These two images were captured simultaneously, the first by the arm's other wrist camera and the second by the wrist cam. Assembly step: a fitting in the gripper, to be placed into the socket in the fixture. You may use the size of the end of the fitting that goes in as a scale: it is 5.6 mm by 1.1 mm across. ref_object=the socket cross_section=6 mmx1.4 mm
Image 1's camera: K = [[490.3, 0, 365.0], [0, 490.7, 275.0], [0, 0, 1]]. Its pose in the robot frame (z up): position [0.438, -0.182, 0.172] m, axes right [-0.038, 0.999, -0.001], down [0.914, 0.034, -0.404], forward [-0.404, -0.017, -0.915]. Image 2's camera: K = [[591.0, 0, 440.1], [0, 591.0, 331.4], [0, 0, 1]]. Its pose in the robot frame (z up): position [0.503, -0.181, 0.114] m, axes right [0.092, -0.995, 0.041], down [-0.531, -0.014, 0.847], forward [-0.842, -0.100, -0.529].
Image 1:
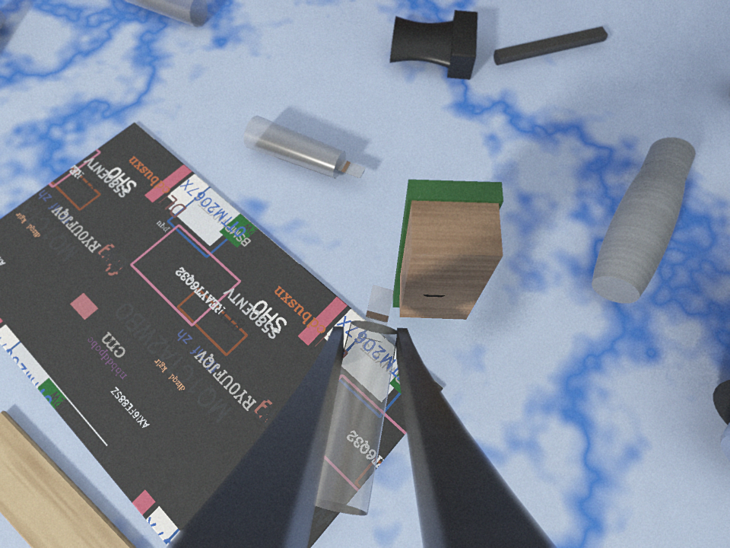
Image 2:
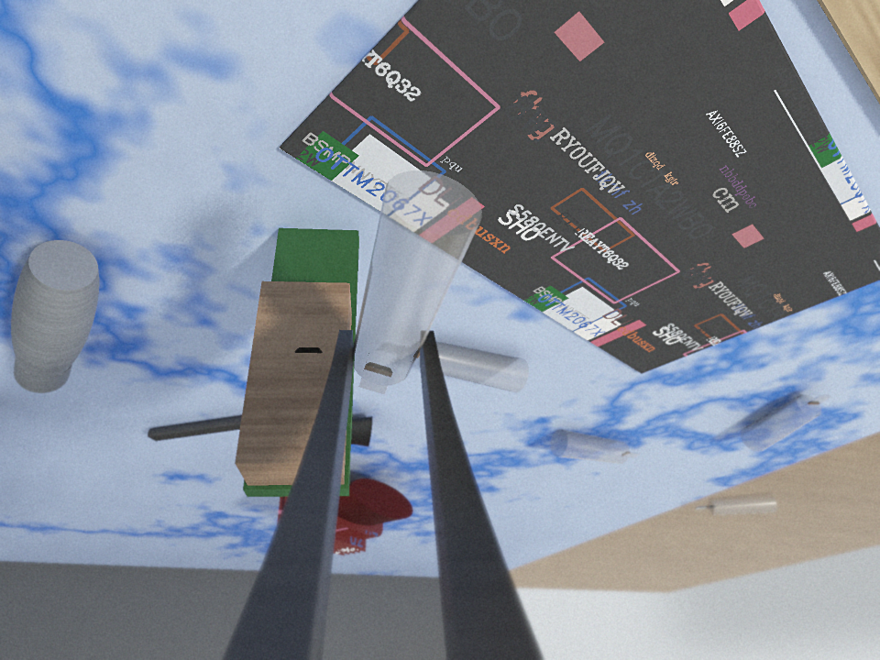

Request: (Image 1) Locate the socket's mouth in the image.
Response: (433, 295)

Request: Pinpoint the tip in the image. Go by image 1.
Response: (383, 288)

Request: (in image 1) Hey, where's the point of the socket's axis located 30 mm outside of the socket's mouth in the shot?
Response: (436, 408)

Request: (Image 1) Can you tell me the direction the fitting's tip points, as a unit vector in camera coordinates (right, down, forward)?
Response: [0.21, -0.93, 0.30]

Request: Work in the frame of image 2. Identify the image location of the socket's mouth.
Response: (308, 350)

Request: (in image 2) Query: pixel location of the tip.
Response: (372, 388)

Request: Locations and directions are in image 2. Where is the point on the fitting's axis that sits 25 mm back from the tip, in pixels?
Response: (396, 314)

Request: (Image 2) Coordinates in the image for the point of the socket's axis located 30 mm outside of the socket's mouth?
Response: (292, 264)

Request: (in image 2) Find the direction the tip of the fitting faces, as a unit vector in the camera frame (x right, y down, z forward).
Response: [-0.26, 0.60, 0.76]

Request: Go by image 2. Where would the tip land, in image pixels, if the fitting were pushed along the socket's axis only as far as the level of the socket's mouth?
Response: (372, 394)

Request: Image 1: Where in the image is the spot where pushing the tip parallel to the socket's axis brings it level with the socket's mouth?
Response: (383, 278)

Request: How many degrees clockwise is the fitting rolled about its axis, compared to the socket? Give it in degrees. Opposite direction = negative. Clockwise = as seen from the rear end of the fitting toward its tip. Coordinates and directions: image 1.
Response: 13

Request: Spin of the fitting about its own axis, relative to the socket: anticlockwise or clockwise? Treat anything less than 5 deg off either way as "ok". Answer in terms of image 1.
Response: clockwise

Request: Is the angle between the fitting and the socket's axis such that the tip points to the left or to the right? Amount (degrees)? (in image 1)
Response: 11 deg right

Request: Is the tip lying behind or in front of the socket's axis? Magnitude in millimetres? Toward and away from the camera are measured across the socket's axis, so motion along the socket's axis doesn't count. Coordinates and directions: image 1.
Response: 12 mm in front

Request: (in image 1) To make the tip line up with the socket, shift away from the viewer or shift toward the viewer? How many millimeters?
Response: 12 mm away

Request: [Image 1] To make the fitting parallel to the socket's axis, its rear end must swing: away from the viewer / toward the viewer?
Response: toward

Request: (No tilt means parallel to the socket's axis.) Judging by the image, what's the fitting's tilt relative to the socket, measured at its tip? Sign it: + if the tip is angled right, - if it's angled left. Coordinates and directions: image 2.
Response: -11°
